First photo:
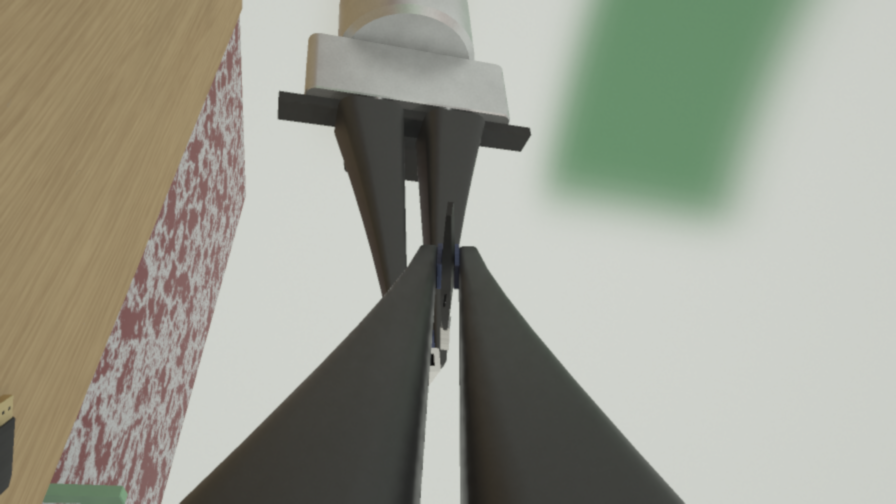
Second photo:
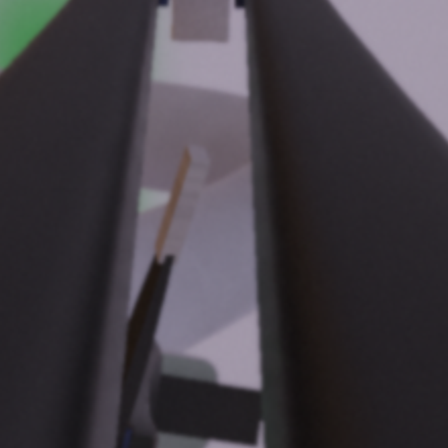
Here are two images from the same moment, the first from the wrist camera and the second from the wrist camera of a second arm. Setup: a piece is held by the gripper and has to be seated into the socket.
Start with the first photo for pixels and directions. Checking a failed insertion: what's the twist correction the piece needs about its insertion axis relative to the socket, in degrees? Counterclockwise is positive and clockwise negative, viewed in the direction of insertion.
11°
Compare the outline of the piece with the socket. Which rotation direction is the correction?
Counterclockwise
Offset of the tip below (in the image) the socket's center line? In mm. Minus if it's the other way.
2.3
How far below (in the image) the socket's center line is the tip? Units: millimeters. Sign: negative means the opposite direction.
2.3
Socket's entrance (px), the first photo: (429, 359)
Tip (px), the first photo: (445, 344)
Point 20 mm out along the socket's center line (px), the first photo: (444, 338)
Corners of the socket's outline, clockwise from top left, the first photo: (425, 353), (433, 353), (434, 365), (425, 365)
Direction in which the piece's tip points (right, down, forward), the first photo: [-0.02, 0.52, 0.85]
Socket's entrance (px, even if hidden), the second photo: (200, 28)
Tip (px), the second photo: (198, 153)
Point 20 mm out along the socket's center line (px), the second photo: (197, 158)
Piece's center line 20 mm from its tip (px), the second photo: (161, 268)
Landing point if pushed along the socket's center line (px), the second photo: (202, 21)
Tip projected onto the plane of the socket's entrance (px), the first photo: (430, 365)
